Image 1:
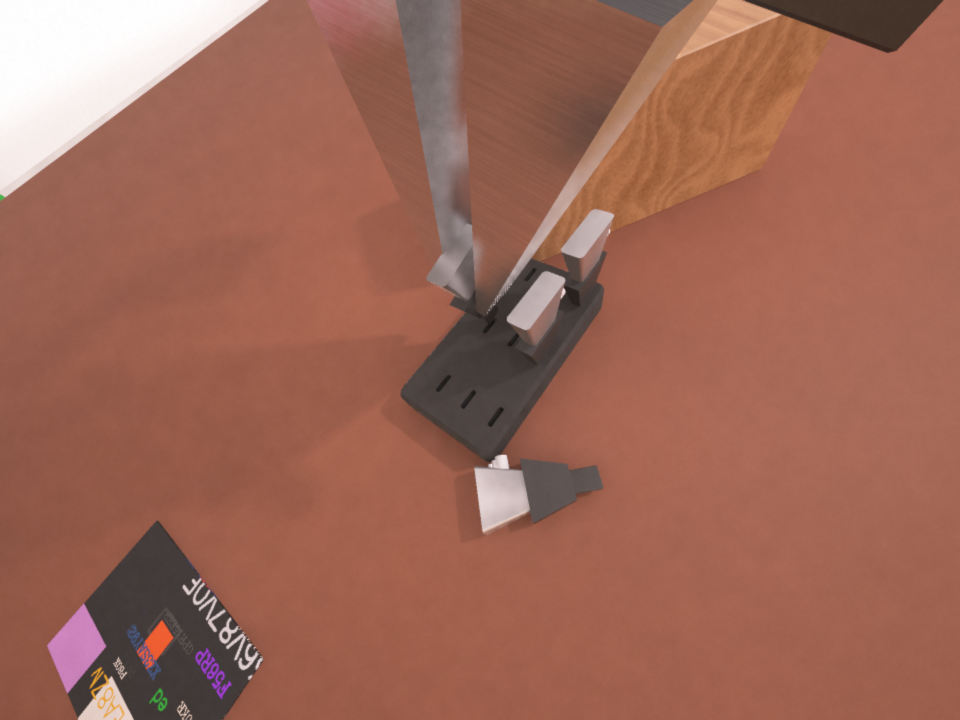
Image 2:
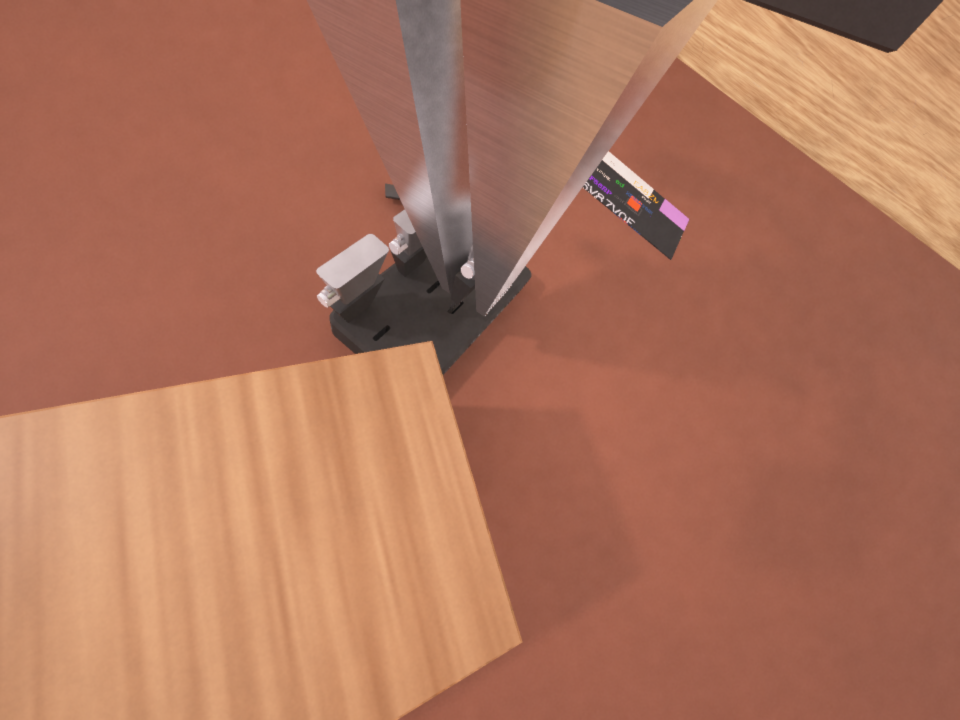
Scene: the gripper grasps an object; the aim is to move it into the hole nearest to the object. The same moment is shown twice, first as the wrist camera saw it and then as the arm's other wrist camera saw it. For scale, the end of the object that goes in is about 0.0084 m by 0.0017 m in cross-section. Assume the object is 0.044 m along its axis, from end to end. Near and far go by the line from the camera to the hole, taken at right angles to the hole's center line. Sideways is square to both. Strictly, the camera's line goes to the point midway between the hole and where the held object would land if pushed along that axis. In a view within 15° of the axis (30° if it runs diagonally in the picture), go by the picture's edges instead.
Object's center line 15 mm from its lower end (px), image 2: [466, 286]
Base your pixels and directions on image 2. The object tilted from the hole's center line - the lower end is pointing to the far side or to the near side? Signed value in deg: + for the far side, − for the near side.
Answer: -10
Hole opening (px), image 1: [489, 325]
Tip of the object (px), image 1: [493, 316]
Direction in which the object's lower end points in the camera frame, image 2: [-0.43, 0.43, 0.79]
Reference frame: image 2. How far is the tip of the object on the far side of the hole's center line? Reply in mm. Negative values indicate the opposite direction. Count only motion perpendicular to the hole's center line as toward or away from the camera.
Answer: -3.1
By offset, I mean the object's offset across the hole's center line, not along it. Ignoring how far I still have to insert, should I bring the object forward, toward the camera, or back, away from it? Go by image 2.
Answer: I should bring it back.
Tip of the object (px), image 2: [453, 308]
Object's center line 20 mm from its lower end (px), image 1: [478, 292]
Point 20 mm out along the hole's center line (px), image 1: [480, 296]
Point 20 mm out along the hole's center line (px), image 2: [469, 282]
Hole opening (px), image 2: [456, 307]
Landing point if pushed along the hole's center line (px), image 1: [494, 320]
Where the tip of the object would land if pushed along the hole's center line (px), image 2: [451, 311]
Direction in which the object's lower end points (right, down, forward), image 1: [0.31, 0.32, 0.89]
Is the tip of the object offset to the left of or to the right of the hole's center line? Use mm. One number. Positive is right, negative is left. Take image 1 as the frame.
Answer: 2.7
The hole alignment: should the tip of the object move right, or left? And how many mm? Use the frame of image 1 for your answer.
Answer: 2.7 mm left
